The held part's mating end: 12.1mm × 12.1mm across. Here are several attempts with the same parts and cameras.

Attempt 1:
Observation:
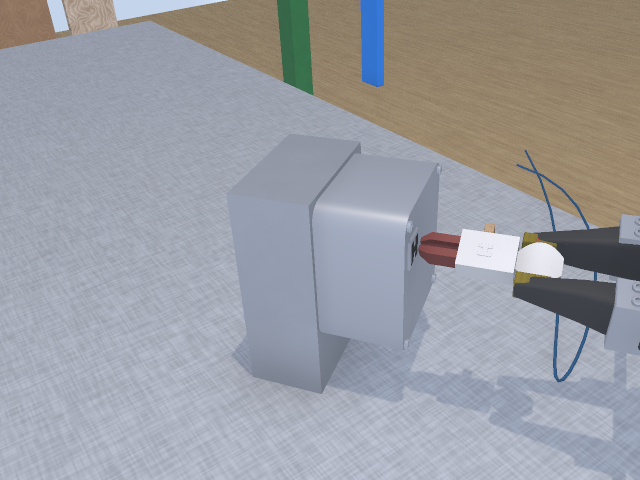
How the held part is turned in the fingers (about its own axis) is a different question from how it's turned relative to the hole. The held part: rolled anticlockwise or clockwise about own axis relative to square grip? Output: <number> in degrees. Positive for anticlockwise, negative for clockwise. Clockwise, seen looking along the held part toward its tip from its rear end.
18.6
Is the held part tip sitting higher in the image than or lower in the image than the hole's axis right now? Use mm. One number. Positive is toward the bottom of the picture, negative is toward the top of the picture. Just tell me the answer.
-1.7

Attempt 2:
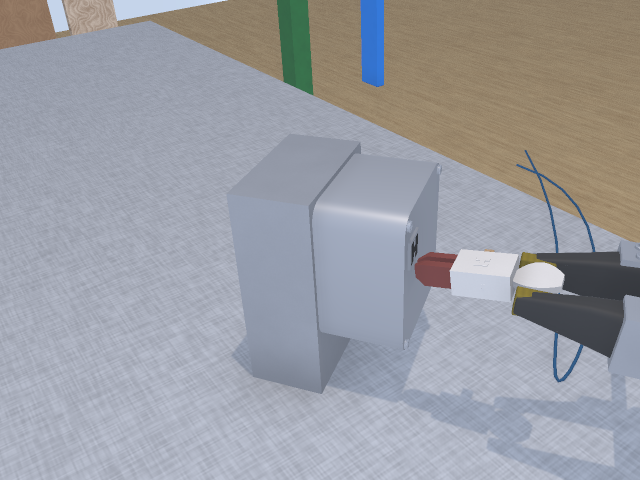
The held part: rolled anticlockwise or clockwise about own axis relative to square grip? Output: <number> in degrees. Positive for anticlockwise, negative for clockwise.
-0.7
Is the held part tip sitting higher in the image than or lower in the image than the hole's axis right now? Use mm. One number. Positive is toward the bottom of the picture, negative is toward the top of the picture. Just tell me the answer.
9.1

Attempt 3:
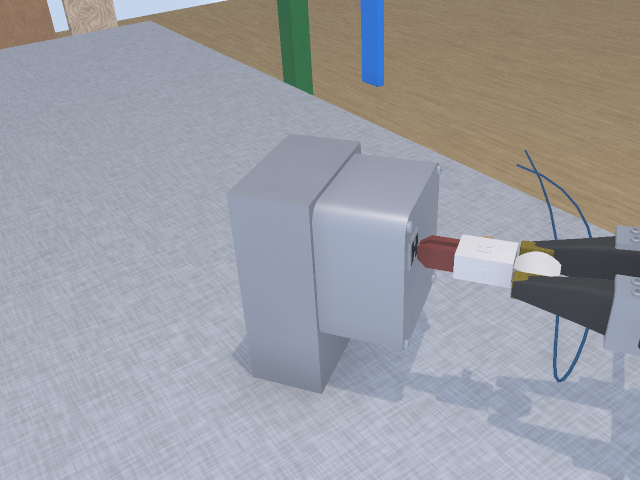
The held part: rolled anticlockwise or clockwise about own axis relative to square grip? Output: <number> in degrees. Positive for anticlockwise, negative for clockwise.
0.0
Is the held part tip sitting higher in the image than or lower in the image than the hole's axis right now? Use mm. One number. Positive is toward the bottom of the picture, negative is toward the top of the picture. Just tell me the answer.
0.0

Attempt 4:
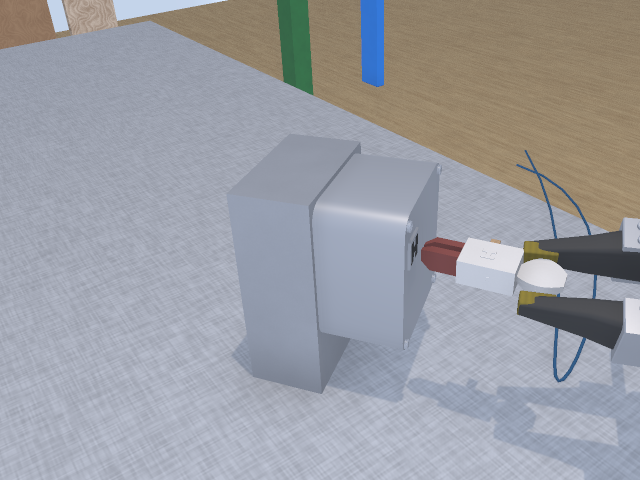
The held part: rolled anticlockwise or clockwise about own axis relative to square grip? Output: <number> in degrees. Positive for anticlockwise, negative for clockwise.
-17.3
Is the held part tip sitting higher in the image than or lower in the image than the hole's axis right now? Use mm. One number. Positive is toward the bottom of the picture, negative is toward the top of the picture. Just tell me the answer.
0.5

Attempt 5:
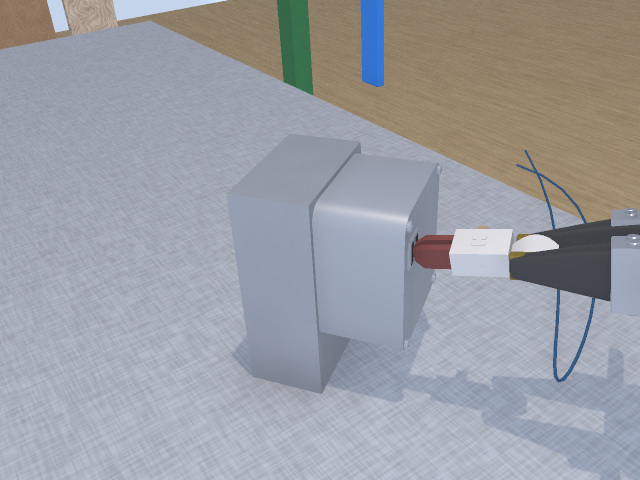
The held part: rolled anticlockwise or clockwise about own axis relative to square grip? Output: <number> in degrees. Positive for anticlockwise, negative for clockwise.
20.3
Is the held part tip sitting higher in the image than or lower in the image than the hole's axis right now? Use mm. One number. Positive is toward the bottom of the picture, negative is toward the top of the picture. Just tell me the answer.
1.2

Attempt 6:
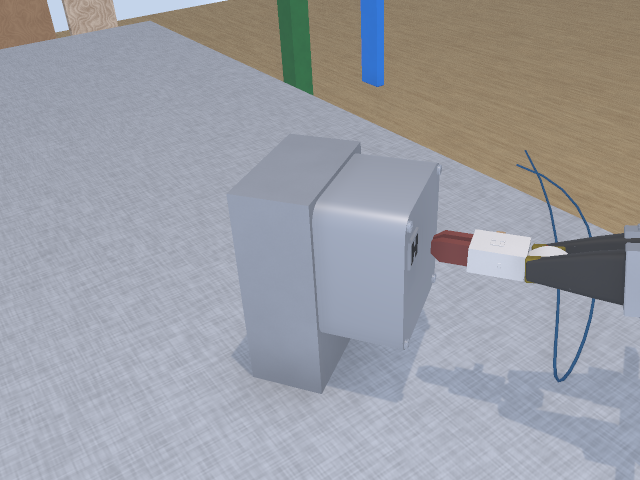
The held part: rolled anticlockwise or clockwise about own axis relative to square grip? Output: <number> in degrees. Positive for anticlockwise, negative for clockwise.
18.0
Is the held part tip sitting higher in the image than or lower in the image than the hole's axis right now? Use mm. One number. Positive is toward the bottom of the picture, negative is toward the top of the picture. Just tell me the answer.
-3.9

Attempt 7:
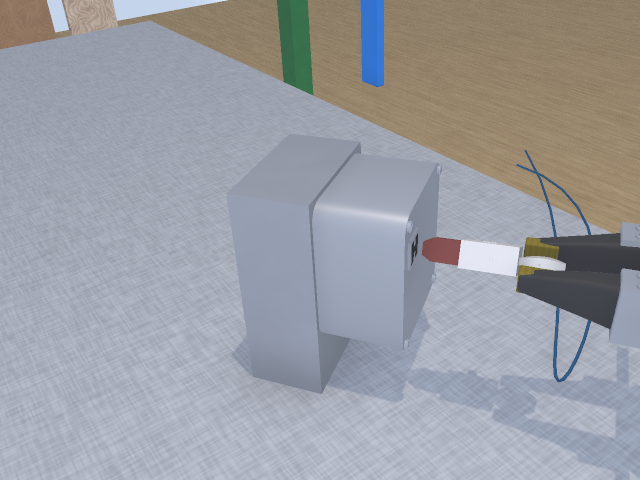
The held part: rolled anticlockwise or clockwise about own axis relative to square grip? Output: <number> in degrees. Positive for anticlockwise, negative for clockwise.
-29.8
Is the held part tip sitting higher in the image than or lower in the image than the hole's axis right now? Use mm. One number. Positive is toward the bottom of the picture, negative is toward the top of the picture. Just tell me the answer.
-1.4

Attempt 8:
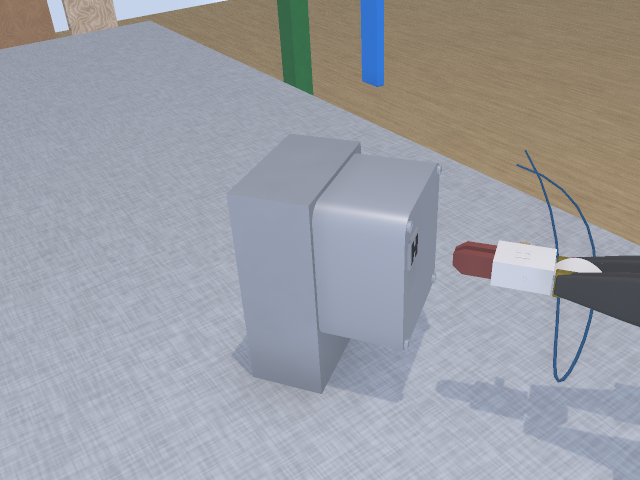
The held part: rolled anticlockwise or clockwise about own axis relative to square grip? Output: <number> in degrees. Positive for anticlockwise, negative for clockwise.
19.2
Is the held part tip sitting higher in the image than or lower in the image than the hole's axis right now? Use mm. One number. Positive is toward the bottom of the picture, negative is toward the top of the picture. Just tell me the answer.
0.2
